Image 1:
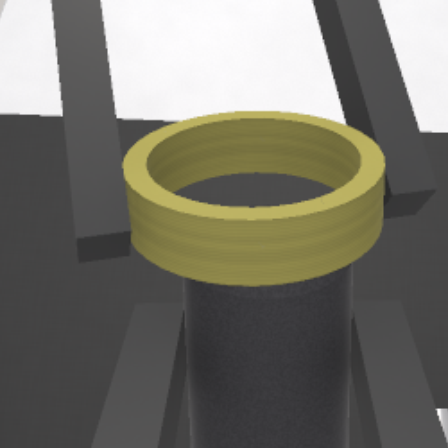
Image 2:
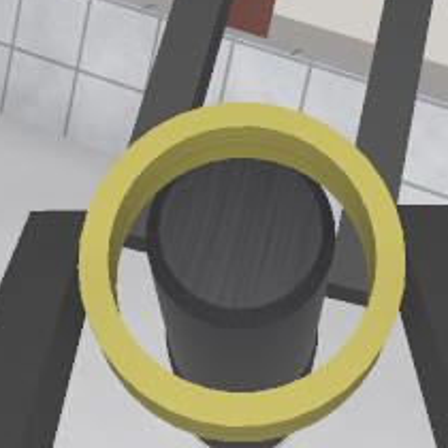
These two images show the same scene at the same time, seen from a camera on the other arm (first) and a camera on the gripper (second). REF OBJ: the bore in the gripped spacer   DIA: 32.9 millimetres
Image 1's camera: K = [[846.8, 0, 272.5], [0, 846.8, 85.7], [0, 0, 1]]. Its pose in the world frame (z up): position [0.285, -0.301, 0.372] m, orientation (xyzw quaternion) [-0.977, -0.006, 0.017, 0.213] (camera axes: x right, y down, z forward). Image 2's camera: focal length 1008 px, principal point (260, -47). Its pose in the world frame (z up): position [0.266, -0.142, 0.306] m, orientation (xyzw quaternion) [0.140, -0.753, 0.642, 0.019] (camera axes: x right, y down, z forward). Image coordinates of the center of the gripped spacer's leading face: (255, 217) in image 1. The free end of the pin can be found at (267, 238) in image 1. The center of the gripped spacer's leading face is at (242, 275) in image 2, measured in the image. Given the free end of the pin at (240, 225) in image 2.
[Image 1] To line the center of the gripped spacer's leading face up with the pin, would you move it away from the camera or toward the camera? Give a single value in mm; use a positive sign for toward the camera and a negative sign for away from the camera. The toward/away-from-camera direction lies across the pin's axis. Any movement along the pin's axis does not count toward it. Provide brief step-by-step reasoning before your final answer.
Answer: Image 1: leading end at (255, 217), pin at (267, 238)
Image 2: leading end at (242, 275), pin at (240, 225)
Let g be the gap along the axis, d the offset away from image 1's camera, and s the offset to the right in image 1
s ≈ -1.9 mm
In image 1 it looks 3.3 mm out along the axis: 0.87 g + 0.49 d = 3.3
In image 2 it looks -6.3 mm out along the axis: 0.34 g - 0.91 d + 0.24 s = -6.3
Solving: g = 0.1 mm, d = 6.5 mm
So: 6.5

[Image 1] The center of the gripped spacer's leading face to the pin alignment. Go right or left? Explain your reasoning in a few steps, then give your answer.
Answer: Leading end at (255, 217), pin at (267, 238)
Gap along the axis ≈ 0.2 mm
Pushed straight on, it lands at (255, 217)
Its miss has a component of 12.0 px left
Scale that way ≈ 6.48 px/mm
Offset = 12.0 / 6.48 = 1.9 mm
So: Right

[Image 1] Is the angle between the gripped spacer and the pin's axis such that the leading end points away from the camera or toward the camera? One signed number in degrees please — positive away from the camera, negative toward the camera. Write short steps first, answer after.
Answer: If it were straight, the gripped spacer would be seen about 62° from end-on
It's seen about 62° from end-on
Its rear end leans 62 - 62 = 0°
So: 0

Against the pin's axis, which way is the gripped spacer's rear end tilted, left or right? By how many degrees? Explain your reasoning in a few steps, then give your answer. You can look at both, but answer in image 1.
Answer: Leading end at (255, 217)
10 mm back along its center line: (254, 159)
If it were straight, that would be at (254, 159)
The difference has a component of 0.0 px right
At about 6.5 px/mm, that's 0.0 / 6.5 = 0.0 mm
Its rear end leans asin(0.0 / 10) = 0° that way
So: 0°
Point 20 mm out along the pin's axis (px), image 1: (265, 114)
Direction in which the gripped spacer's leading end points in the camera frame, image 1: [0.01, 0.94, 0.33]
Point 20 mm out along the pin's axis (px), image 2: (239, 166)
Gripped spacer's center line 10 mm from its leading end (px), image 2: (242, 250)
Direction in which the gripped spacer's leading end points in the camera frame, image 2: [-0.01, 0.57, 0.82]
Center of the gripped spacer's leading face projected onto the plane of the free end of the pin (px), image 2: (242, 275)

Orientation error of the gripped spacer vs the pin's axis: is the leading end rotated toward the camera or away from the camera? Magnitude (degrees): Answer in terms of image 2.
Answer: 0°
